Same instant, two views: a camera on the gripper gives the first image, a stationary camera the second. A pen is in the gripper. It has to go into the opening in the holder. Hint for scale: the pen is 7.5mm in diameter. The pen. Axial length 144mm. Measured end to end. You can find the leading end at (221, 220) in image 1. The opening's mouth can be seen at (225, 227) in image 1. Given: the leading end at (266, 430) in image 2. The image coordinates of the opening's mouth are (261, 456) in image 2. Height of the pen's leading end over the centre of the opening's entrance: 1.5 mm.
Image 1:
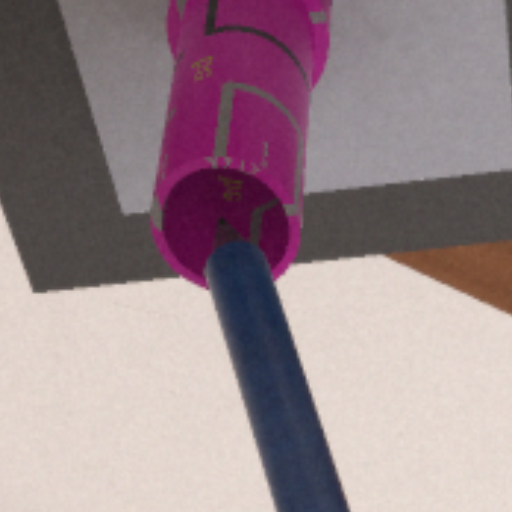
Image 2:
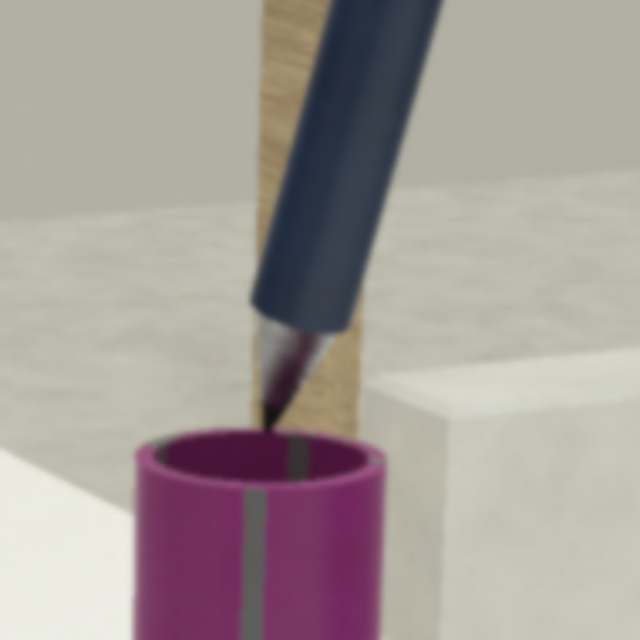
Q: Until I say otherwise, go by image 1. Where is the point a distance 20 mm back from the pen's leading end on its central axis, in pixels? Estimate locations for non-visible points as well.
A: (256, 331)
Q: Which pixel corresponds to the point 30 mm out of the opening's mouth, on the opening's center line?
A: (206, 389)
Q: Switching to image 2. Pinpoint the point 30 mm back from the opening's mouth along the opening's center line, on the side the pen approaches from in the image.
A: (272, 26)
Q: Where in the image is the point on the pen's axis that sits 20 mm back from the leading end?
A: (340, 166)
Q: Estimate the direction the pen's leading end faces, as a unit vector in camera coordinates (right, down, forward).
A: [-0.23, 0.84, 0.50]
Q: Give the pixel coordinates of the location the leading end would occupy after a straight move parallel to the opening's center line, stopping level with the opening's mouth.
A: (266, 450)
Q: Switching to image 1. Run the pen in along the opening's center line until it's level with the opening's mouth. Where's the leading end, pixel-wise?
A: (221, 213)
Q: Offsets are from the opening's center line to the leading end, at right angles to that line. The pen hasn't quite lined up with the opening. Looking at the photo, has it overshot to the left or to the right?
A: It has overshot to the left.
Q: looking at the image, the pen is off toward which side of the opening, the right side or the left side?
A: the left side
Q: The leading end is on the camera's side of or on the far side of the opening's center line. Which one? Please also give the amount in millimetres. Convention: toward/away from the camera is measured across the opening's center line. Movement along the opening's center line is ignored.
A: Camera's side, 1.8 mm
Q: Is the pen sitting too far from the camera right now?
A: No
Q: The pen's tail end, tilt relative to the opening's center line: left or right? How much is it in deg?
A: Right, 16°
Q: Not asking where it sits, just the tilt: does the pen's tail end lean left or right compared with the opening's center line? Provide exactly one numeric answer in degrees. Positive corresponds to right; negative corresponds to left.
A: 16
